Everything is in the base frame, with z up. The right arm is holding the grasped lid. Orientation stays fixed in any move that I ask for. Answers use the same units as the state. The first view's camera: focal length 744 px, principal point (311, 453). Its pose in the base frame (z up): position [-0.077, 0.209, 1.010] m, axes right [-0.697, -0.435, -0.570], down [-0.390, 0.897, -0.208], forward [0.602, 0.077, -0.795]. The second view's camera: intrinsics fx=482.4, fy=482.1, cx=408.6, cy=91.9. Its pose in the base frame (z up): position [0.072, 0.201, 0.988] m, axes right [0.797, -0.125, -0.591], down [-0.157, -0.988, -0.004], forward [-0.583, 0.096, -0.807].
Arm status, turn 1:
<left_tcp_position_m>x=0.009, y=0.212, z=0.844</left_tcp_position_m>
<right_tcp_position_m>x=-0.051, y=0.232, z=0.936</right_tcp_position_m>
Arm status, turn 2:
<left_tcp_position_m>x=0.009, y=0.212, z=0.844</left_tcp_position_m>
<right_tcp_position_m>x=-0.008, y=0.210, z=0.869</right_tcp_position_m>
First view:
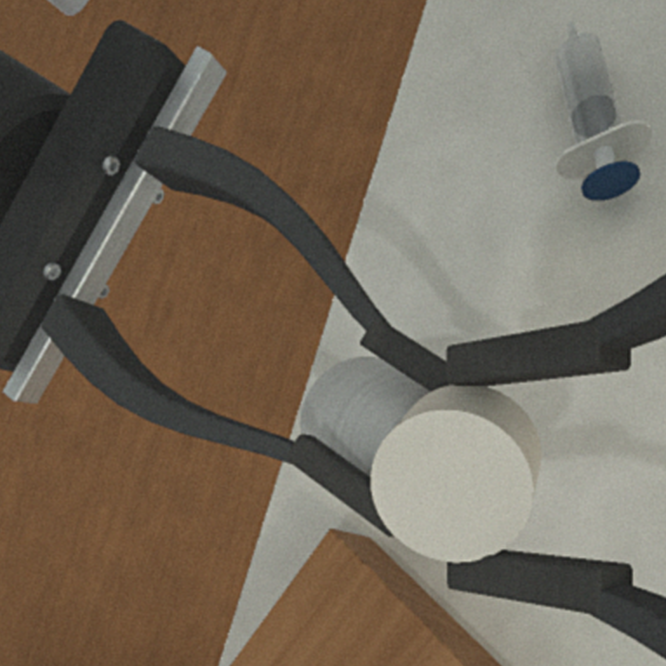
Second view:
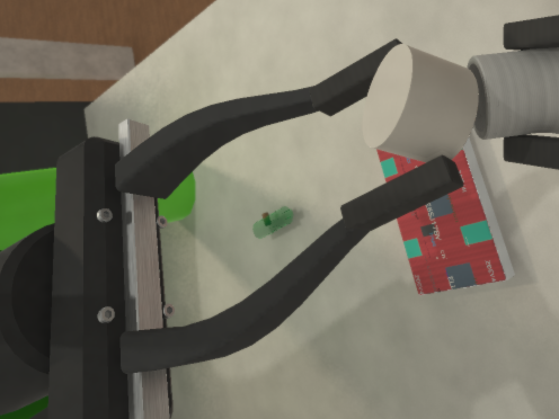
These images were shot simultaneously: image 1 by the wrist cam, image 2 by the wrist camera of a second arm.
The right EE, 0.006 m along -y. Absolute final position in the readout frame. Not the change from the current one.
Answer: x=-0.008, y=0.204, z=0.869
